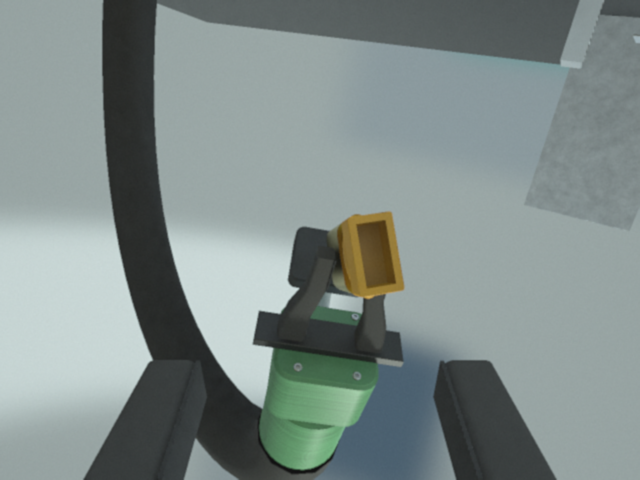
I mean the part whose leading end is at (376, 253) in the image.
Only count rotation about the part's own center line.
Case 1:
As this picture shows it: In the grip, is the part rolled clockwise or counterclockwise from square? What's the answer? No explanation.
Counterclockwise
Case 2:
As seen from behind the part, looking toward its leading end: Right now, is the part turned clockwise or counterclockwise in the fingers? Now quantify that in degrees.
19° clockwise
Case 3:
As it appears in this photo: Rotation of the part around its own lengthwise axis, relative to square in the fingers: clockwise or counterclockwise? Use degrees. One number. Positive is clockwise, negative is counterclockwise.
-19
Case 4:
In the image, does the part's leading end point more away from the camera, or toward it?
Toward
